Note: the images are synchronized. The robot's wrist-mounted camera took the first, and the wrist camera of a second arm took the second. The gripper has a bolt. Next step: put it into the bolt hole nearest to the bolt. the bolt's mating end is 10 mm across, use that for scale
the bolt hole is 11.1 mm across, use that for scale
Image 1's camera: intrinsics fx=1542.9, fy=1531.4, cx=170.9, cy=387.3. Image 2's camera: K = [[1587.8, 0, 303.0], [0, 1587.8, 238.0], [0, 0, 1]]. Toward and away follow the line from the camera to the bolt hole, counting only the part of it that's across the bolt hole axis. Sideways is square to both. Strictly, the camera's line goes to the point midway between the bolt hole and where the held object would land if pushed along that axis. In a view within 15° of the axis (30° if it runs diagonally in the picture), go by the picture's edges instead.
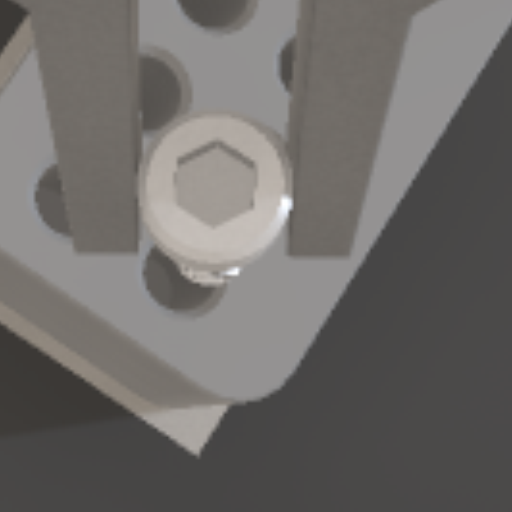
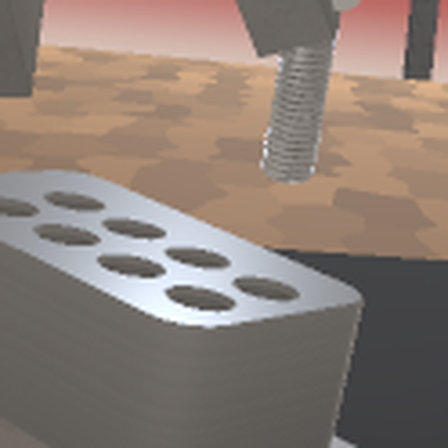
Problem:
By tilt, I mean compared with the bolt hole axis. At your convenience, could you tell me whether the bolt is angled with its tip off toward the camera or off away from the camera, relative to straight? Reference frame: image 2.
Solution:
Away

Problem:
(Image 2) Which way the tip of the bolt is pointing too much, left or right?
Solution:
It points too much to the right.

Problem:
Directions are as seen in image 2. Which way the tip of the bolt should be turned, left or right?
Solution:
It should be turned to the left.

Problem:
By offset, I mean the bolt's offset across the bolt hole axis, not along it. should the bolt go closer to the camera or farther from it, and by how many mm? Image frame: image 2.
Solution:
farther from the camera, 4 mm
